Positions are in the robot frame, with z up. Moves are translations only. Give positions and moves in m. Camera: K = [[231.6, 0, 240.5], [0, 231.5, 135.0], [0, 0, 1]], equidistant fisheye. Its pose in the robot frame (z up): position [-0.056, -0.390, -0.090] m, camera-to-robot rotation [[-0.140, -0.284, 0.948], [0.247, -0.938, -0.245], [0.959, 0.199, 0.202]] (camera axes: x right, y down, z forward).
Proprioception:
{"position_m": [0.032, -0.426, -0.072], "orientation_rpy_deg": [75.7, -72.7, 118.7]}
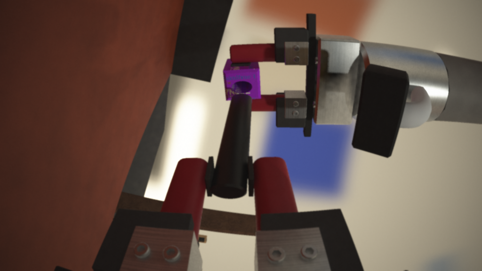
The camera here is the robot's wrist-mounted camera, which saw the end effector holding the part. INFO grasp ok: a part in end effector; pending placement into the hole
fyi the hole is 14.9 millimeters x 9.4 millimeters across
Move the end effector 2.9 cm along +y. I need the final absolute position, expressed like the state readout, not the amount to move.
[0.032, -0.397, -0.072]
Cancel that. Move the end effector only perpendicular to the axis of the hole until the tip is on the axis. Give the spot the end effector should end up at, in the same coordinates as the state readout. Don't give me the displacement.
[0.031, -0.424, -0.073]
